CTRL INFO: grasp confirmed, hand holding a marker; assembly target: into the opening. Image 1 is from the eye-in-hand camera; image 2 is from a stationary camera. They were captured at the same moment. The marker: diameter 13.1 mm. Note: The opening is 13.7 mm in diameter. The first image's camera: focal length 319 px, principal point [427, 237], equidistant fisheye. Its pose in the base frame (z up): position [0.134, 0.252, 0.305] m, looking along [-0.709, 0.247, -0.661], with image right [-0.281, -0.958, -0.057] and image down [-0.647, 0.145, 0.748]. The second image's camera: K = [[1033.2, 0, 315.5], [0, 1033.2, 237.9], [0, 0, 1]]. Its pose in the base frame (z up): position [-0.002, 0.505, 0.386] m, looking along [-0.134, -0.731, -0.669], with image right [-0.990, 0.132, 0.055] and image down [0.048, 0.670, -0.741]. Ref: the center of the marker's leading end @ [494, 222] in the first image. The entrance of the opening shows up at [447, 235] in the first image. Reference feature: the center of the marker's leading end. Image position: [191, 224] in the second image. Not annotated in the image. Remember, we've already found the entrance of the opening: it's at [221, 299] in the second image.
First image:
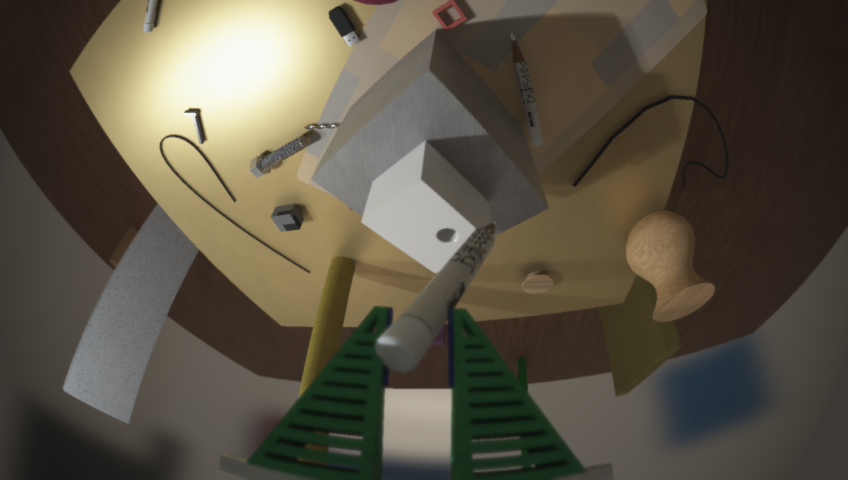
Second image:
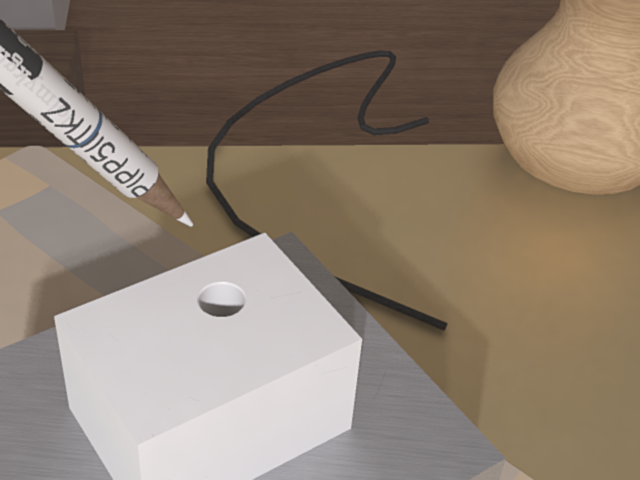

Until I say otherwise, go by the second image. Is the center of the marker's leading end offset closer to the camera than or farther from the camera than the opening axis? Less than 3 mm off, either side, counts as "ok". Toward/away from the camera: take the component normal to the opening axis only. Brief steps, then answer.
The second image: leading end at [191, 224], opening at [221, 299]
The first image: leading end at [494, 222], opening at [447, 235]
Let g be the gap along the axis, d the offset away from the second image's camera, and s the offset to the right in the second image
s ≈ -8.7 mm
In the second image it looks 23.6 mm out along the axis: 0.7 g + 0.71 d + 0.01 s = 23.6
In the first image it looks 28.9 mm across the axis (right is positive): 0.98 d + 0.21 s = 28.9
Solving: g = 2.0 mm, d = 31.4 mm
=> farther

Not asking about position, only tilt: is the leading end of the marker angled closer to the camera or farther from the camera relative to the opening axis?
farther

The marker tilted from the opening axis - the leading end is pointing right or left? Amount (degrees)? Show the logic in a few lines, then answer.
Leading end at [191, 224]
50 mm back along its center line: [98, 141]
If it were straight, that would be at [186, 92]
The difference has a component of 89.1 px left
At about 3.61 px/mm, that's 89.1 / 3.61 = 24.7 mm
Its back end leans asin(24.7 / 50) = 30° that way, so its leading end points right
=> right, 30 degrees
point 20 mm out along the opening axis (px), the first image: [446, 260]
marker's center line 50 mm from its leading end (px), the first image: [472, 253]
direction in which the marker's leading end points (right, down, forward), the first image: [0.40, -0.33, 0.86]
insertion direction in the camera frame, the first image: [0.06, -0.75, 0.66]
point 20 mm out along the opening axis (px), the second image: [221, 249]
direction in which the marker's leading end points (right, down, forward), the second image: [0.42, 0.45, 0.79]
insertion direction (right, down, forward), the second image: [-0.05, 0.74, 0.67]
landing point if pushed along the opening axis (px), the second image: [191, 228]
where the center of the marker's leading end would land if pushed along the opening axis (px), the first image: [494, 220]
